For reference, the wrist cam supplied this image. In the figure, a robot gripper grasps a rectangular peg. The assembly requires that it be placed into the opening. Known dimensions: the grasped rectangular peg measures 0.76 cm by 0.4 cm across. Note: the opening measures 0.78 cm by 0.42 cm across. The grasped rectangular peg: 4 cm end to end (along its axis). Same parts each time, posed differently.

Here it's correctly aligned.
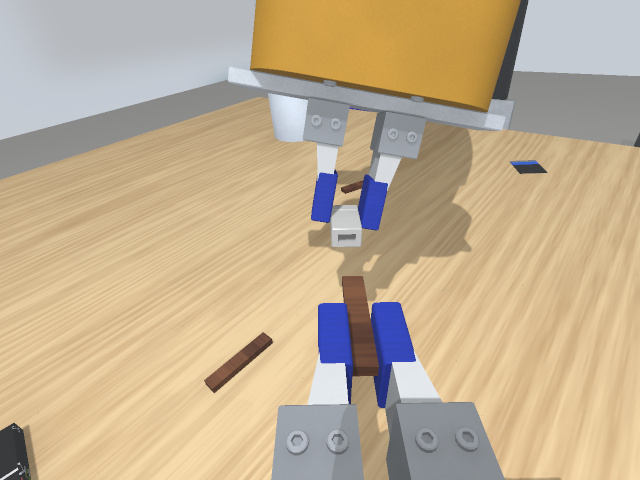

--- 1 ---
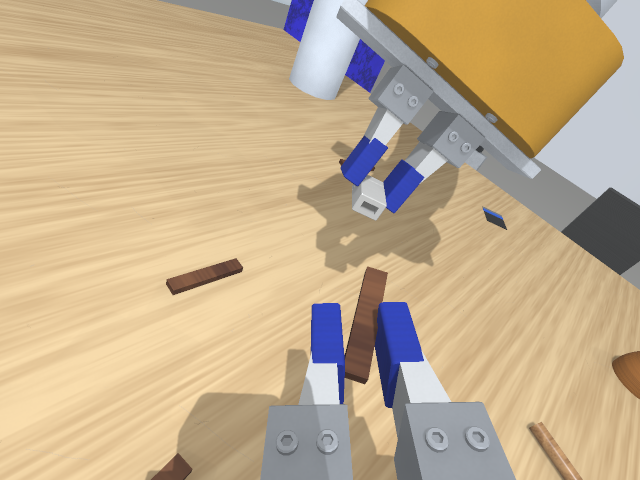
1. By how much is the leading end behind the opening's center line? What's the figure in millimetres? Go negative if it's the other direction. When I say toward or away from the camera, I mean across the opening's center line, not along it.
0.8

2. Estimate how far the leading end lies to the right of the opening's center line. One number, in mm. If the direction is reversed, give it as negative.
0.9

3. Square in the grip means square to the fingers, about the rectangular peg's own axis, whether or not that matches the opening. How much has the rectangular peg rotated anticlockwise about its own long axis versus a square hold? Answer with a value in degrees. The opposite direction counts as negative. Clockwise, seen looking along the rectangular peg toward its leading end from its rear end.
-9

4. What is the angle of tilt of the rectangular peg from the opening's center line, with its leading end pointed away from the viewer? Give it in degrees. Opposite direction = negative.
-7
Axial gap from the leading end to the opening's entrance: 43.4 mm

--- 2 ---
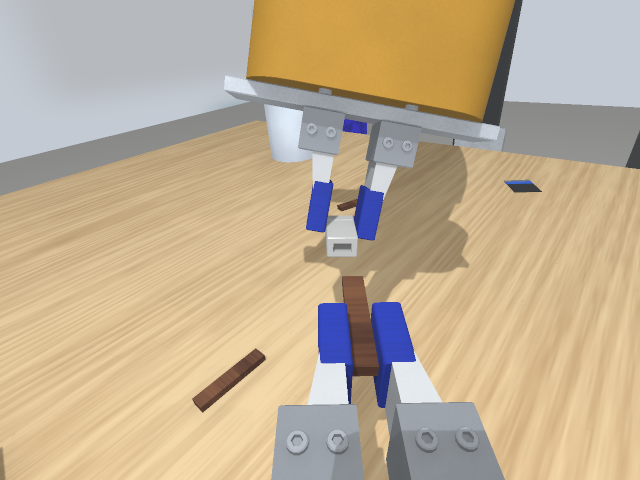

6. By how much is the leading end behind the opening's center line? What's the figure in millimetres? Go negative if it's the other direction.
0.4

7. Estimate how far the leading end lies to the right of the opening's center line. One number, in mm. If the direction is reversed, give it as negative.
2.0

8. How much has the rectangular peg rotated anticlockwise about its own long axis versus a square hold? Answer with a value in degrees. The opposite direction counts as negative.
0

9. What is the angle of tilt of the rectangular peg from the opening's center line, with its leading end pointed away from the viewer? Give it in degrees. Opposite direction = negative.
-4
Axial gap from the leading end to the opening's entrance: 24.0 mm

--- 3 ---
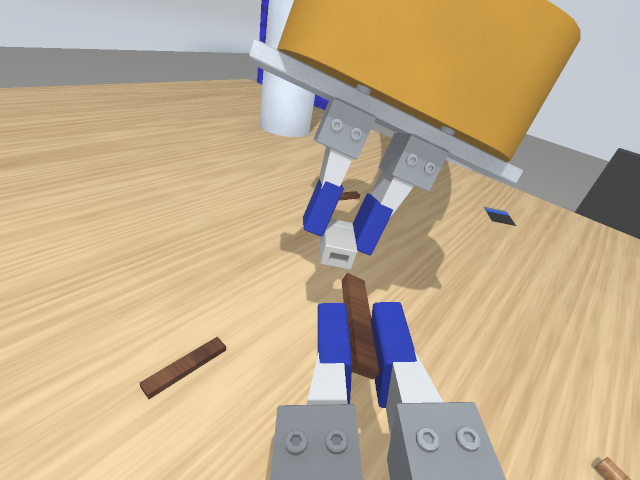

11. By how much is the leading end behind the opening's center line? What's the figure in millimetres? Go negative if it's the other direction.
0.9

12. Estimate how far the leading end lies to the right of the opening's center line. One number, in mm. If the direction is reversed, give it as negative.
4.5

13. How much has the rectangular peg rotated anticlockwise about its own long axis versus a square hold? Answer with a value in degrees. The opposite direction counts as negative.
-30

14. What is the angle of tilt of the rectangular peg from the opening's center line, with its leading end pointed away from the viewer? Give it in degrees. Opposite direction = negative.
0
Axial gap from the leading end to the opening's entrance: 13.6 mm

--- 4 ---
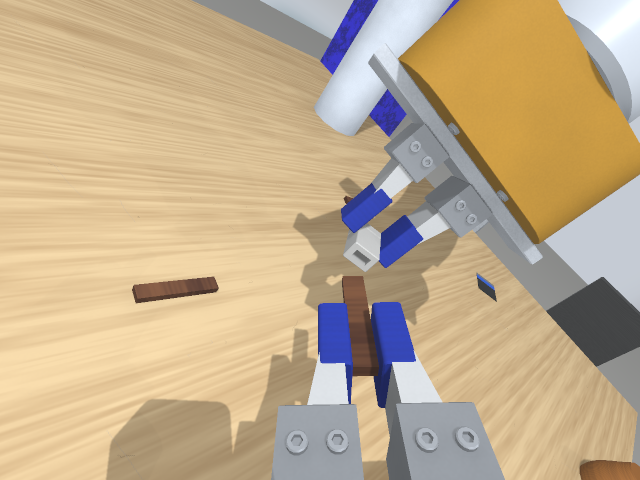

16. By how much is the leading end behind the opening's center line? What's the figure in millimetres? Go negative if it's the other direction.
-5.3

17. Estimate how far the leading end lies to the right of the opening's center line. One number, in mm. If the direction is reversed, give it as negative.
-1.9

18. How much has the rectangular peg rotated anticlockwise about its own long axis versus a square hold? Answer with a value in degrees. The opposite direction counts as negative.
-1

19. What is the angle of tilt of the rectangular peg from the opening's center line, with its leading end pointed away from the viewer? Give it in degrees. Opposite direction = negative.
-1
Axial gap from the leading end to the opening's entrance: 23.5 mm

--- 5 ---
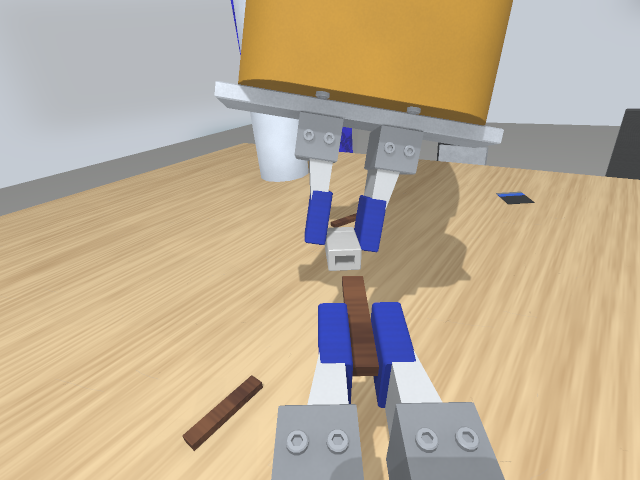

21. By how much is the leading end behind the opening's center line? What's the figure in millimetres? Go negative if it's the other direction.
2.0

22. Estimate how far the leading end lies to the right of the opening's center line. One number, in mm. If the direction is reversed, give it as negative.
0.9

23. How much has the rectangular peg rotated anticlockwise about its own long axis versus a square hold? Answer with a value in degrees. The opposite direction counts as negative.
0

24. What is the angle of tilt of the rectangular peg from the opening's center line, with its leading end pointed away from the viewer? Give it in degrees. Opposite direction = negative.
-7
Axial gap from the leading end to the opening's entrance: 12.4 mm

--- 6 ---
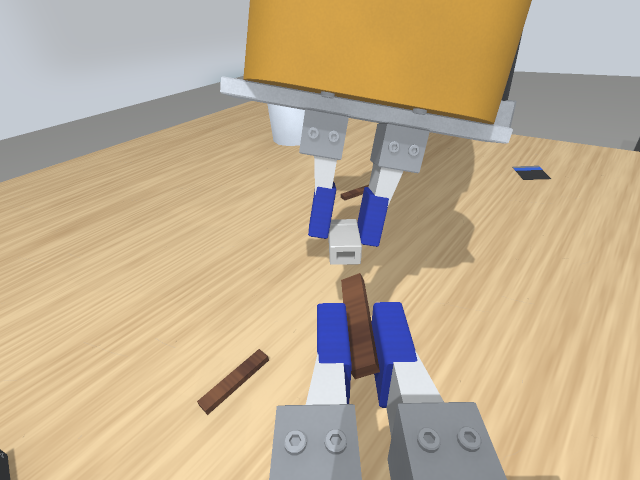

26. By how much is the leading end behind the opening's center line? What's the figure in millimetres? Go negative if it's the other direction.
-2.0

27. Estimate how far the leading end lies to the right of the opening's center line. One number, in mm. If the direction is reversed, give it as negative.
1.5

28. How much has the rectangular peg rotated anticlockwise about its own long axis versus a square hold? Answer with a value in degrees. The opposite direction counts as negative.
25

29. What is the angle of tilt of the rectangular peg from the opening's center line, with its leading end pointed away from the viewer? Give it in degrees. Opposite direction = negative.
0
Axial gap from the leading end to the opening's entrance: 18.8 mm

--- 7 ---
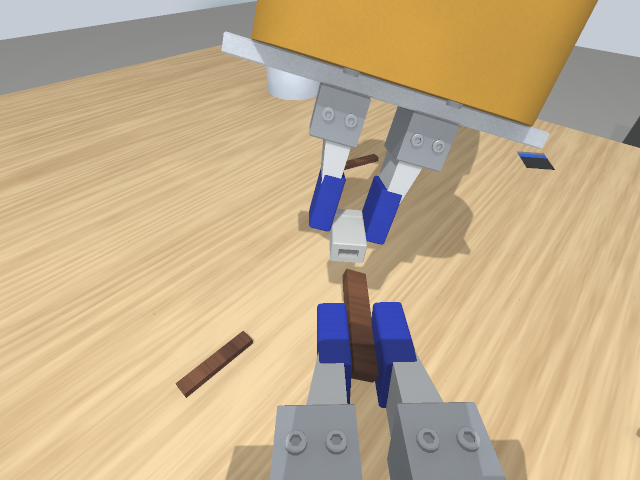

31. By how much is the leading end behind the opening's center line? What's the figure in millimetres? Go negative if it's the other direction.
1.4

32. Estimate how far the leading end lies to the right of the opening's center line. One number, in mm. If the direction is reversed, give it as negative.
1.4

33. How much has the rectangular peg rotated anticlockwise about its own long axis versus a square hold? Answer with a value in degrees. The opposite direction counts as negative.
-22

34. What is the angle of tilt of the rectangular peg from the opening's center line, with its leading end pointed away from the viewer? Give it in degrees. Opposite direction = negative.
0
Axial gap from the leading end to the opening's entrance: 10.0 mm
